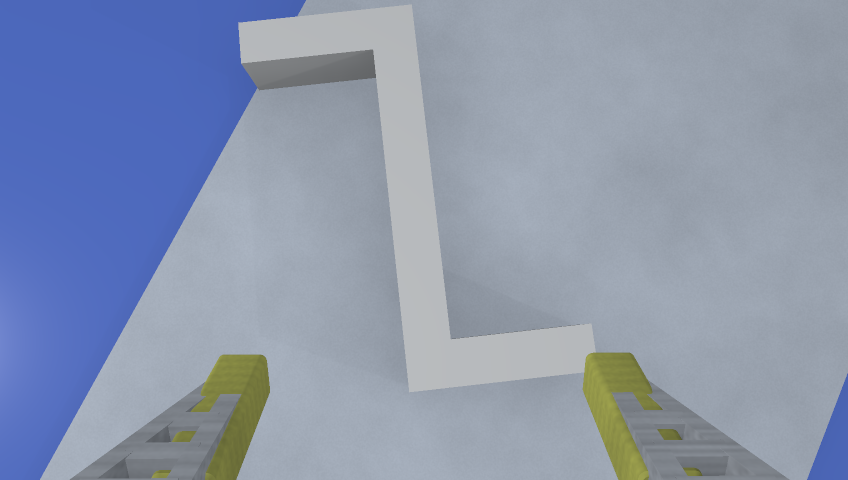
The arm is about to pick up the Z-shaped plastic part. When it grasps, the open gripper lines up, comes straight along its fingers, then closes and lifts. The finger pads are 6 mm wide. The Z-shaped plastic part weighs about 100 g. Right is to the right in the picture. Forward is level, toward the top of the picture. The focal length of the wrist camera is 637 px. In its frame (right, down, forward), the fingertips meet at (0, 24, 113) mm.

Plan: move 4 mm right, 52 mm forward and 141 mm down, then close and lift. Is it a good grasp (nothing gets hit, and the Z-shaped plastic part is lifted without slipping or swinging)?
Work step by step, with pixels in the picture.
Open fingertips: (367, 225) and (504, 225)
Their height above the table: 4 mm
Way in: clear.
The fingers overlap it by 28 mm from their tips.
Width at the pads: 18 mm
Once gripped, the pads press on it about 5° from head-on.
Weight: about 100 g
Center of mass: (411, 197)
The pads can hold that.
Answer: Yes.

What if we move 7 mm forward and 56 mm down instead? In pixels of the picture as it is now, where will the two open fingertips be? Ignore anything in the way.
(321, 336) and (530, 335)

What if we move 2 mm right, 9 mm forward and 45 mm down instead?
(321, 326) and (545, 325)
